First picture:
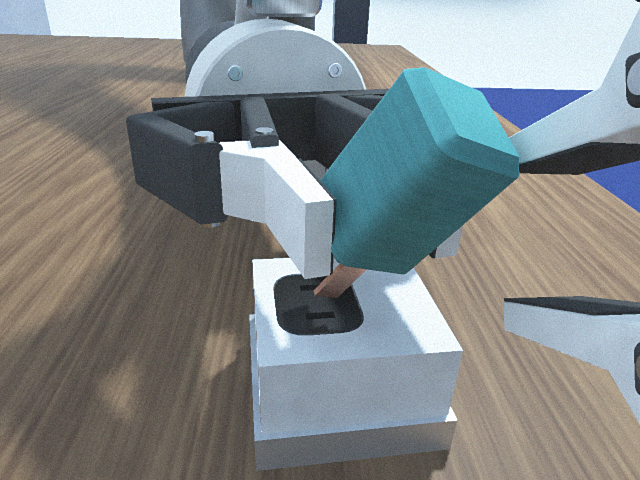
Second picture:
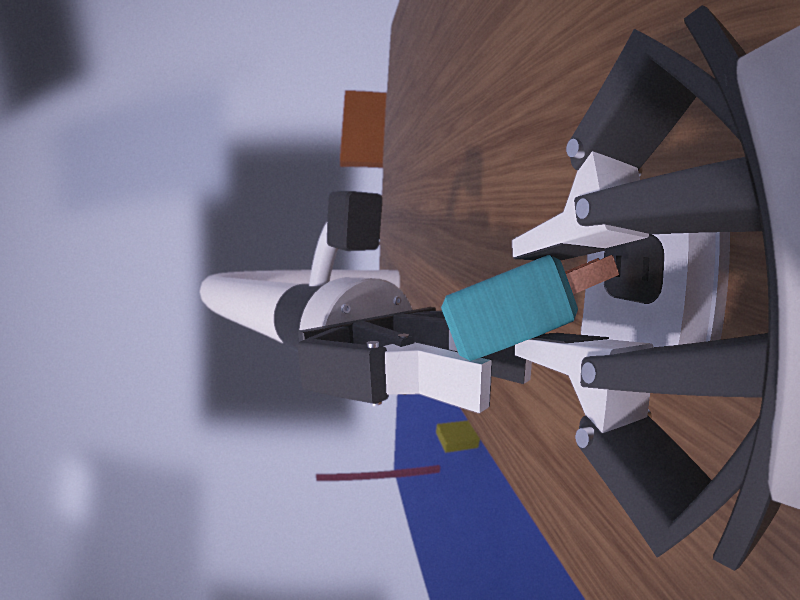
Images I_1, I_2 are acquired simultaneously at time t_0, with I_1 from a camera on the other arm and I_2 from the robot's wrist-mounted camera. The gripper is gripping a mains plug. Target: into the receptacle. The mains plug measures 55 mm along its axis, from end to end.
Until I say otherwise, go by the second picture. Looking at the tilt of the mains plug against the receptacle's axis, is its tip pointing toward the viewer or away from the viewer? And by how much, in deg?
toward, 24°
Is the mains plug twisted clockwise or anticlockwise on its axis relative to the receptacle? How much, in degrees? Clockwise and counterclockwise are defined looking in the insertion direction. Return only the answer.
anticlockwise, 10°
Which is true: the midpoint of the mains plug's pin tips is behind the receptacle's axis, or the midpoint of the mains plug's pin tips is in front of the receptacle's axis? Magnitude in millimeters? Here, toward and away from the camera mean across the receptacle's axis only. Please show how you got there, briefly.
The second picture: tip at (608, 265), receptacle at (631, 267)
The first picture: tip at (319, 273), receptacle at (316, 300)
Let g be the gap along the axis, d the offset away from the second picture's camera, and s the offset downward in the second picture
s ≈ 0.1 mm
In the second picture it looks 7.9 mm out along the axis: 0.62 g + 0.78 d = 7.9
In the first picture it looks 6.9 mm out along the axis: 0.81 g - 0.58 d + 0.09 s = 6.9
Solving: g = 10.0 mm, d = 2.1 mm
Answer: behind, 2.1 mm
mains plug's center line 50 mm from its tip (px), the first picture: (453, 130)
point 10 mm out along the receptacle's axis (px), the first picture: (317, 268)
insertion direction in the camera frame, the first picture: [-0.03, 0.88, 0.48]
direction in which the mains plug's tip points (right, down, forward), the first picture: [-0.49, 0.57, 0.66]
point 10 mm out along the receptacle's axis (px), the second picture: (613, 265)
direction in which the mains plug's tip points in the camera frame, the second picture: [0.89, -0.36, -0.27]
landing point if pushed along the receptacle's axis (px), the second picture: (626, 267)
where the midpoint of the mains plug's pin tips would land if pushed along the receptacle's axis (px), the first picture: (318, 305)
